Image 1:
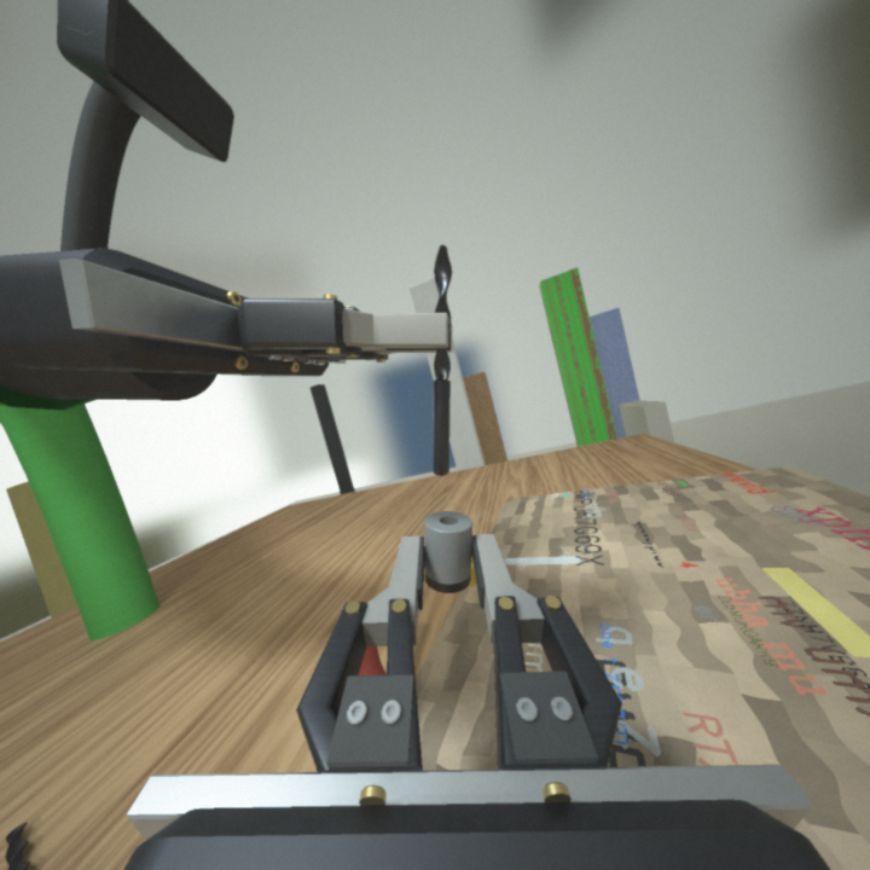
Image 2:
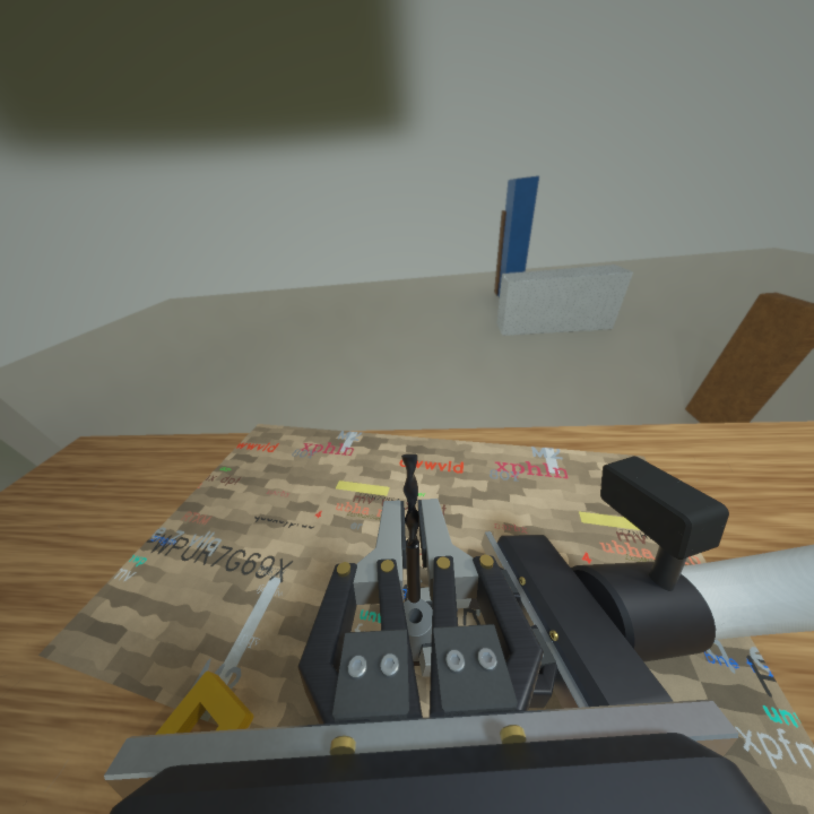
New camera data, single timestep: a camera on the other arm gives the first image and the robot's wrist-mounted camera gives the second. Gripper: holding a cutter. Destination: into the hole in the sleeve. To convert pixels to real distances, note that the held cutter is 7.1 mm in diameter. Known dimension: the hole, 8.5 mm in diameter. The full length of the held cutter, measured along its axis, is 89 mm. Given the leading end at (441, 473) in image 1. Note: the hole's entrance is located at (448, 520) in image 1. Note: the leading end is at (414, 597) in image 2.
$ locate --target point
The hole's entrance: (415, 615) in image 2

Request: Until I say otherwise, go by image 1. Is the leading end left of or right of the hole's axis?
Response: left
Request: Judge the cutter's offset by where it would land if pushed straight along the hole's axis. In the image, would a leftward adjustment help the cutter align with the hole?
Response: No
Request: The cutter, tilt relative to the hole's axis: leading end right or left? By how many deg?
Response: 0 degrees
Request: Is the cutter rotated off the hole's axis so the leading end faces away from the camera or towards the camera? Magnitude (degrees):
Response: 1 degree away
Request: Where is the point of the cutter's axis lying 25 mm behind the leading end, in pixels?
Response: (441, 416)
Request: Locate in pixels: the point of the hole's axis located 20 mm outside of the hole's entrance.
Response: (449, 476)
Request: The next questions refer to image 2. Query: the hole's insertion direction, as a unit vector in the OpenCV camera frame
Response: [0.06, 0.93, 0.36]
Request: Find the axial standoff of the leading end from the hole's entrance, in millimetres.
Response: 21.2
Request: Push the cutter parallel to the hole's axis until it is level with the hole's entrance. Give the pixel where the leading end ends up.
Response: (415, 622)
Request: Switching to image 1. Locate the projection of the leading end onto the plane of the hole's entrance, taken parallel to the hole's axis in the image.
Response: (440, 520)
